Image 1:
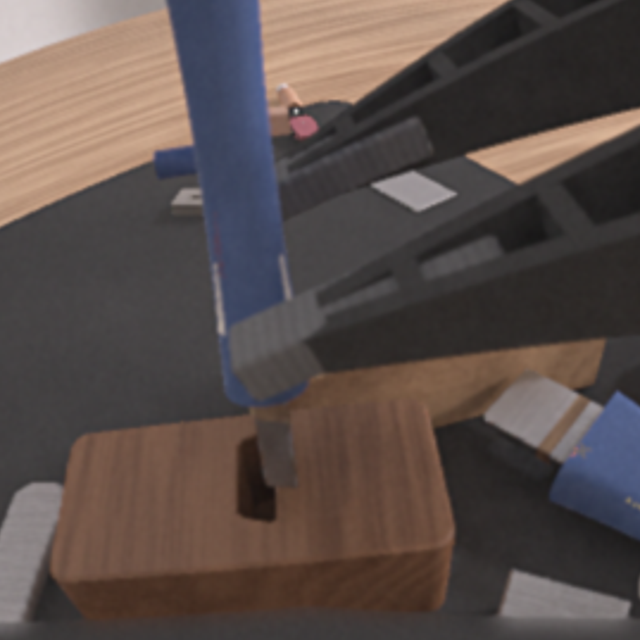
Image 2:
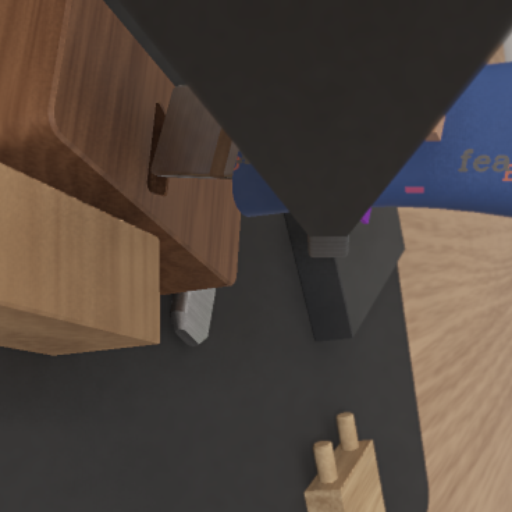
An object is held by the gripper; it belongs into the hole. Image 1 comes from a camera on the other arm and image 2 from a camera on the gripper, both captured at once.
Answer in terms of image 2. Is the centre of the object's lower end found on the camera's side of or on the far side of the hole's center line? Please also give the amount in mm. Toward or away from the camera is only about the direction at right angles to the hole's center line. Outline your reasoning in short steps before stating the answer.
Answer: Image 2: leading end at (168, 135), hole at (161, 152)
Image 1: leading end at (279, 456), hole at (256, 474)
Let g be the gap along the axis, d the offset away from image 2's camera, and s the offset downward in image 2
s ≈ -3.1 mm
In image 2 it looks 2.4 mm out along the axis: 0.88 g + 0.47 d = 2.4
In image 1 it looks 5.0 mm across the axis (right is positive): -0.89 d - 0.46 s = 5.0
Solving: g = 4.9 mm, d = -4.0 mm
Answer: Camera's side, 4.0 mm
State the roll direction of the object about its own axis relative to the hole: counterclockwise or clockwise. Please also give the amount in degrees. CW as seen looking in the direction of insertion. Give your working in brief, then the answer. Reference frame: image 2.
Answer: Across its leading end, its midline runs from (157, 176) to (179, 95)
Matched to the hole, that would run from (156, 175) to (181, 96)
So it's rolled about 4° counterclockwise
Answer: Counterclockwise, 4°
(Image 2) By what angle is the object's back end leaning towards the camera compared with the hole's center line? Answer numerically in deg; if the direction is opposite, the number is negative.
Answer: +8
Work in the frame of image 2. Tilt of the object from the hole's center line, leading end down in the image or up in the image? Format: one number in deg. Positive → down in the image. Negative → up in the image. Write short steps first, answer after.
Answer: Leading end at (168, 135)
50 mm back along its center line: (384, 137)
If it were straight, that would be at (391, 89)
The difference has a component of 44.6 px down in the image
At about 5.3 px/mm, that's 44.6 / 5.3 = 8.4 mm
Its back end leans asin(8.4 / 50) = 10° that way, so its leading end points up in the image
Answer: -10
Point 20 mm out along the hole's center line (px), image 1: (239, 404)
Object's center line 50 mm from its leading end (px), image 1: (241, 198)
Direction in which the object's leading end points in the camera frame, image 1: [0.09, 0.80, 0.60]
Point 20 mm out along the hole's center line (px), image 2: (242, 136)
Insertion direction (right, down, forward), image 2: [-0.94, 0.10, 0.33]
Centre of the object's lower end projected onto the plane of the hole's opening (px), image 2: (149, 139)
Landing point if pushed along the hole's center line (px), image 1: (282, 472)
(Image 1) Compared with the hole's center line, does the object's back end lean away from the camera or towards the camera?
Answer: Away
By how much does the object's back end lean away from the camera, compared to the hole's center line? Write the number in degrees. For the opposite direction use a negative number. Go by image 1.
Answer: +12
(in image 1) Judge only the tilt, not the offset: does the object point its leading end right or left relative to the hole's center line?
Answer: Left
